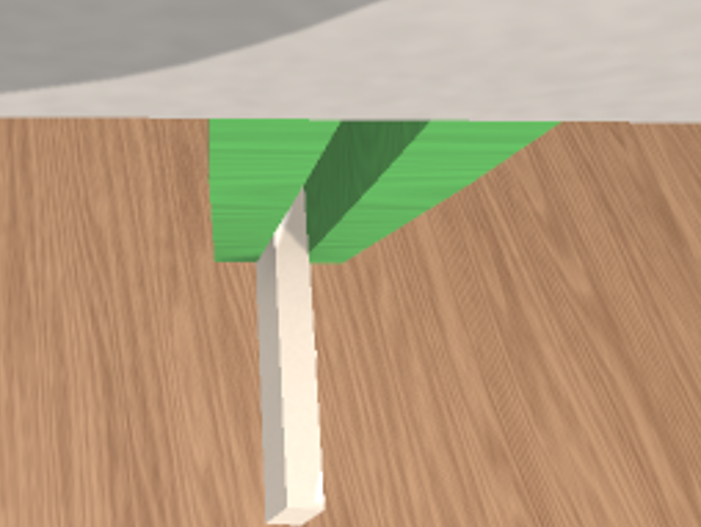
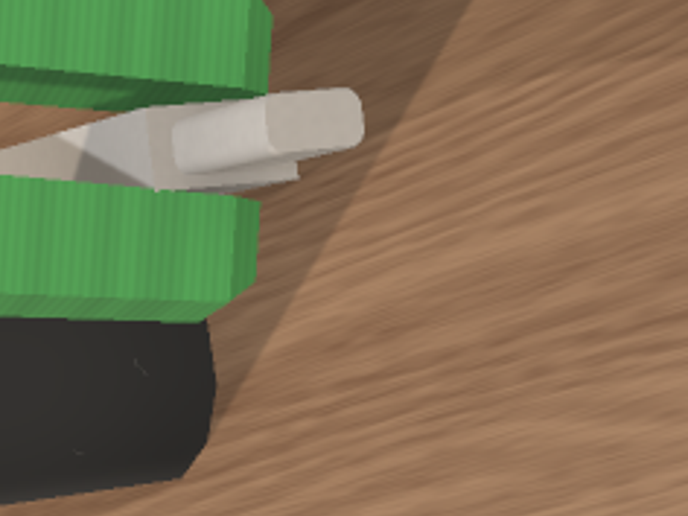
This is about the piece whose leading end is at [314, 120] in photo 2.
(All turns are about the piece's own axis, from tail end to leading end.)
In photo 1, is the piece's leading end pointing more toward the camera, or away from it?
away
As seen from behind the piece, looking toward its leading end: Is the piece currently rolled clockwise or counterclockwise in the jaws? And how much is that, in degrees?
clockwise, 12°
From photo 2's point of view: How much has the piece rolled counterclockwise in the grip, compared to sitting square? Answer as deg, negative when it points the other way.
12
